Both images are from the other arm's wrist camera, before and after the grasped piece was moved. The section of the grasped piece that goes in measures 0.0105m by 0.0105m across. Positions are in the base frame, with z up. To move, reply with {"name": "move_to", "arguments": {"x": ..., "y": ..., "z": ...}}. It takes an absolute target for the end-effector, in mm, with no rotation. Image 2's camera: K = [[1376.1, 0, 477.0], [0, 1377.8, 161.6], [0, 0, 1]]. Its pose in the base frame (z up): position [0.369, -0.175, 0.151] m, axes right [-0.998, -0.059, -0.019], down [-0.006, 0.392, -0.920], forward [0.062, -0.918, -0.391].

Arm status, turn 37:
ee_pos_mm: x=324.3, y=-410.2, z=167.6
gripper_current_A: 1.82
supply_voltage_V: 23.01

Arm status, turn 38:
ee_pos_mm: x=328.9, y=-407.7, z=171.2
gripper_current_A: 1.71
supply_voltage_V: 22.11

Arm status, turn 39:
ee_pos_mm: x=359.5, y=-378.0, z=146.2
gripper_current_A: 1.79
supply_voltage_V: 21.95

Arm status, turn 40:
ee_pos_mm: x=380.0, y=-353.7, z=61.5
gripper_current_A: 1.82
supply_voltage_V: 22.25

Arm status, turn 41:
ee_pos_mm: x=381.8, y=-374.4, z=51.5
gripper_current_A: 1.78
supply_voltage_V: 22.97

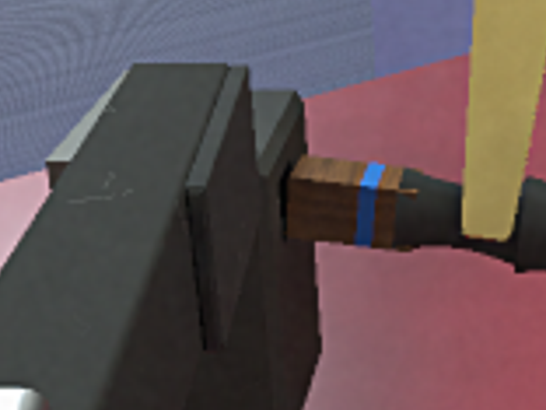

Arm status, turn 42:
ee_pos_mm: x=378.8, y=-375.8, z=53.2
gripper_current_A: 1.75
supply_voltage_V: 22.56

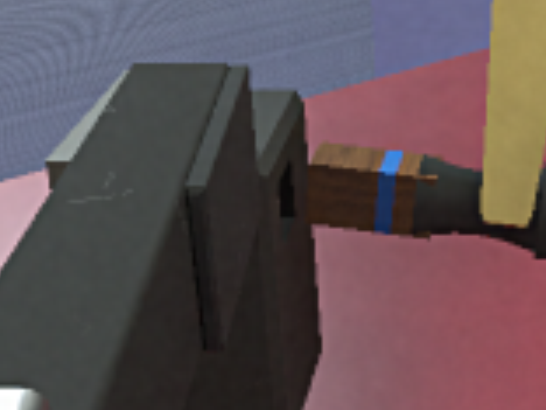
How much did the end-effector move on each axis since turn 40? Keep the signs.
x=-1.2, y=-22.1, z=-8.3
